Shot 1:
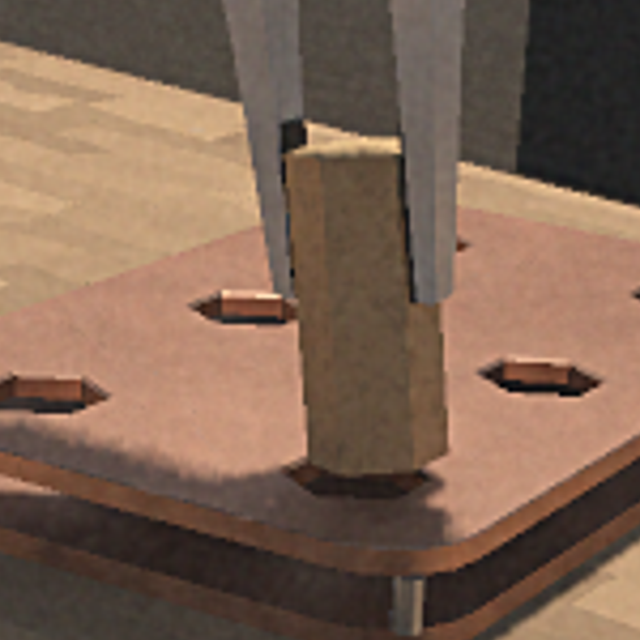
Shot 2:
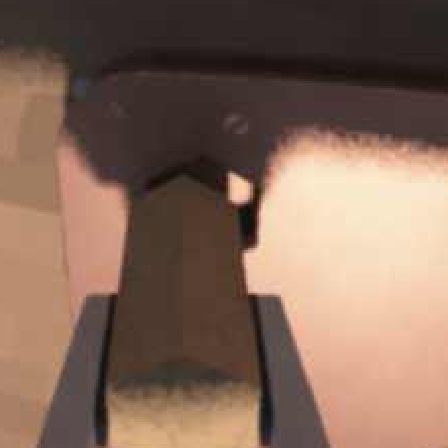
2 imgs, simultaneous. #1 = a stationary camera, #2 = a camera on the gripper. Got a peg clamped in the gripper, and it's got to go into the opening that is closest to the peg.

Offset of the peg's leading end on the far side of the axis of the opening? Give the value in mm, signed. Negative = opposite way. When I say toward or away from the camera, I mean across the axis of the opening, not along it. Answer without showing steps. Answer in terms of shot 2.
3
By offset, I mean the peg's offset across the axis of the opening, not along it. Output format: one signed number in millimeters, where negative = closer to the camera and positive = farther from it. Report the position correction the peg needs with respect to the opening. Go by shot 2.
-3
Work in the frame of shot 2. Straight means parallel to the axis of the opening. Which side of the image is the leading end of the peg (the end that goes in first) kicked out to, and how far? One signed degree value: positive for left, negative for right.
9°
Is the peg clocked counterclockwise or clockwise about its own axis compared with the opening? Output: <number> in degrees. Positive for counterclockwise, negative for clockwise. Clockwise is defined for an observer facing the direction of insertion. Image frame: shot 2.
0
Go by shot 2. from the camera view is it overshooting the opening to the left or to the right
to the left
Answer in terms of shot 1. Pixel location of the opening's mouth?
(355, 474)
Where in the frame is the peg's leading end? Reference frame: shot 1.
(378, 457)
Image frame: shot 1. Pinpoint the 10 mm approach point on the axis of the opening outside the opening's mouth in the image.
(358, 418)
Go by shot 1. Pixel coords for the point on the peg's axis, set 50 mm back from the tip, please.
(358, 157)
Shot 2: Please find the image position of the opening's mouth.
(202, 214)
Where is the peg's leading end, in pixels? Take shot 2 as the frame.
(183, 229)
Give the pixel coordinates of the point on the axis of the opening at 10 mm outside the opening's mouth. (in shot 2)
(194, 239)
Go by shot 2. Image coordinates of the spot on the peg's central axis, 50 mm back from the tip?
(183, 411)
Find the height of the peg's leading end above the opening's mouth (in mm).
3 mm
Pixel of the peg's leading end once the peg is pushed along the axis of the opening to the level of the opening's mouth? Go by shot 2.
(185, 221)
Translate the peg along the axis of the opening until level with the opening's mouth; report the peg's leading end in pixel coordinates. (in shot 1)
(377, 475)
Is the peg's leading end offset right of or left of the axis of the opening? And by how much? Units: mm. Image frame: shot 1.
right, 4 mm
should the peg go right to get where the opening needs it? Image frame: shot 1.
no
